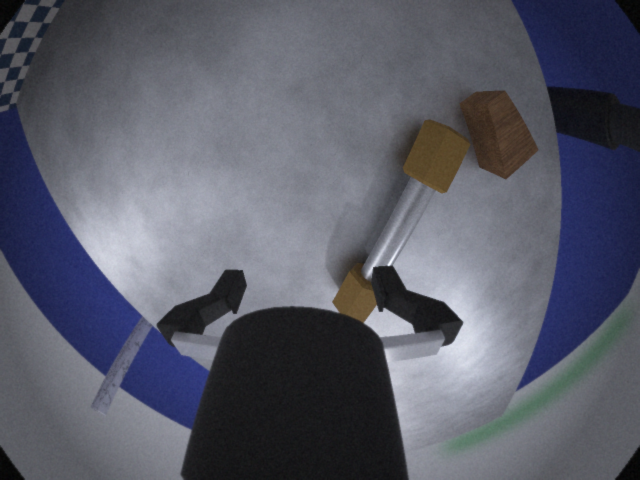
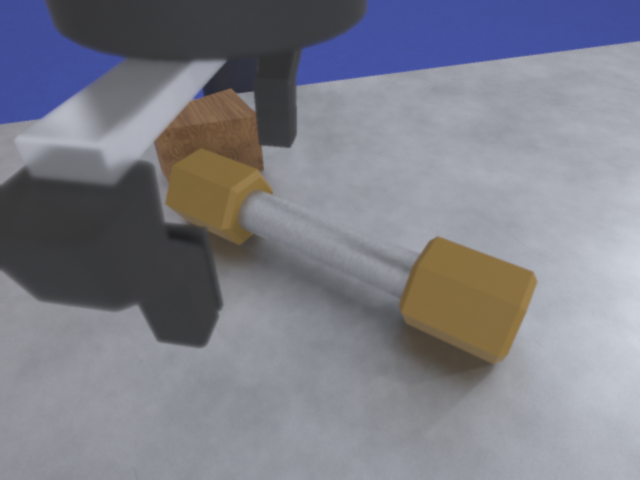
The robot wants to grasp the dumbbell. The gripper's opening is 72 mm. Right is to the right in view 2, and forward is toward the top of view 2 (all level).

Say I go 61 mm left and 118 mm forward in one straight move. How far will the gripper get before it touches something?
All the way
